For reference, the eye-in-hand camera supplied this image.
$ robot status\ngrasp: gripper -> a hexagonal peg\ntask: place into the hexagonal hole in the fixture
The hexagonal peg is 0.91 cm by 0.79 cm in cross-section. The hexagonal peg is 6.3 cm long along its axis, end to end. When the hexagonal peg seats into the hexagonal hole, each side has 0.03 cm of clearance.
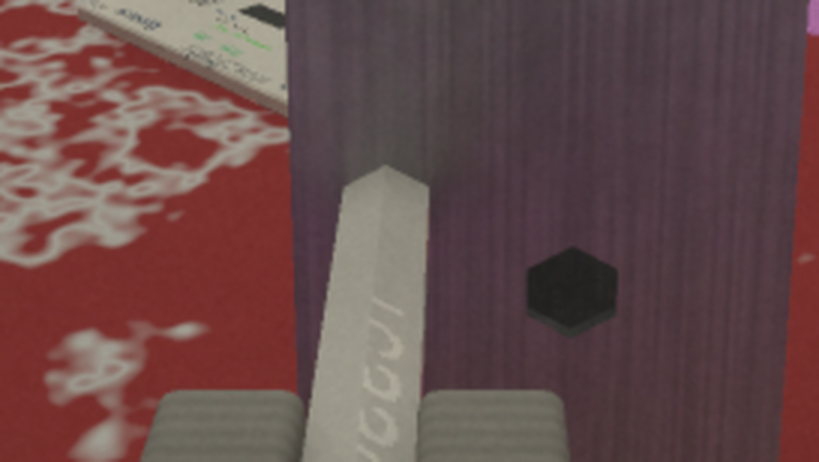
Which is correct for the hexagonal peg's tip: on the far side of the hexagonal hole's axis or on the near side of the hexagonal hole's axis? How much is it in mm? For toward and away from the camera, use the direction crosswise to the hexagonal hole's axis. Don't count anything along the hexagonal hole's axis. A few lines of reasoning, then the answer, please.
Tip at [386, 209], hexagonal hole at [571, 292]
Gap along the axis ≈ 0.2 mm
Pushed straight in, it lands at [386, 208]
Its miss has a component of 87.8 px to the near side
Scale that way ≈ 9.53 px/mm
Offset = 87.8 / 9.53 = 9.2 mm
Final answer: near side, 9.2 mm

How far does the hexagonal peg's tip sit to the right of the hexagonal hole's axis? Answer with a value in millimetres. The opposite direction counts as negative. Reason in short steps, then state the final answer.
Tip at [386, 209], hexagonal hole at [571, 292]
Gap along the axis ≈ 0.2 mm
Pushed straight in, it lands at [386, 208]
Its miss has a component of 183.2 px left
Scale that way ≈ 10.69 px/mm
Offset = 183.2 / 10.69 = 17.1 mm
Final answer: -17.1

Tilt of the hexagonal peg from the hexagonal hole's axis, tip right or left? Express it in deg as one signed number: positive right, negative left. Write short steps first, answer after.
Tip at [386, 209]
30 mm back along its center line: [368, 404]
If it were straight, that would be at [368, 404]
The difference has a component of 0.6 px left
At about 13.39 px/mm, that's 0.6 / 13.39 = 0.0 mm
Its rear end leans asin(0.0 / 30) = 0° that way
Final answer: 0
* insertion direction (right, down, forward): [0.00, -0.29, 0.96]
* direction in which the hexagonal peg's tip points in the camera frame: [0.00, -0.29, 0.96]
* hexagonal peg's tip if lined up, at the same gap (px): [572, 293]
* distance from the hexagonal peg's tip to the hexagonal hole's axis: 19.5 mm
